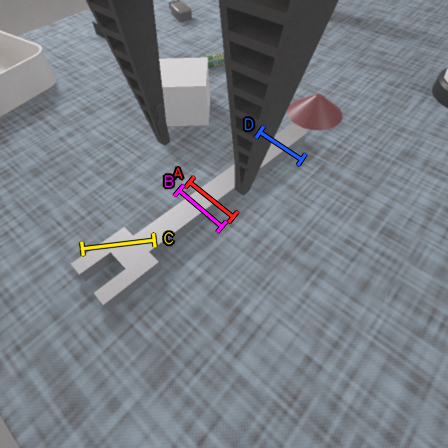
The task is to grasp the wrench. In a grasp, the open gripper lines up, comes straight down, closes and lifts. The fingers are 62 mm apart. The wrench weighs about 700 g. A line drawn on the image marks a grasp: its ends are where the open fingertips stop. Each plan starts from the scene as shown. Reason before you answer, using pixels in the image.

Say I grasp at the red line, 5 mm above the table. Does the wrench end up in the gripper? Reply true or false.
Open fingertips: (189, 182) and (233, 216)
Way in: clear.
The fingers overlap it by 8 mm from their tips.
Width at the pads: 22 mm
Once gripped, the pads press on it head-on.
Weight: about 700 g
Center of mass: (203, 203), 9 mm horizontally from the middle of where it's gripped
The pads can hold that.
Answer: true

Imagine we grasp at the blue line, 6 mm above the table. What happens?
Open fingertips: (259, 132) and (301, 159)
Way in: clear.
The fingers overlap it by 7 mm from their tips.
Width at the pads: 22 mm
Once gripped, the pads press on it head-on.
Weight: about 700 g
Center of mass: (203, 203), 114 mm horizontally from the middle of where it's gripped
That's more twist than the pads can resist.
Answer: It swings in the fingers, since they grip too far from its center of mass.

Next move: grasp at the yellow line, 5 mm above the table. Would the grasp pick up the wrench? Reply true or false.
Open fingertips: (82, 248) and (154, 240)
Way in: a finger hits the wrench at (154, 236).
Answer: false
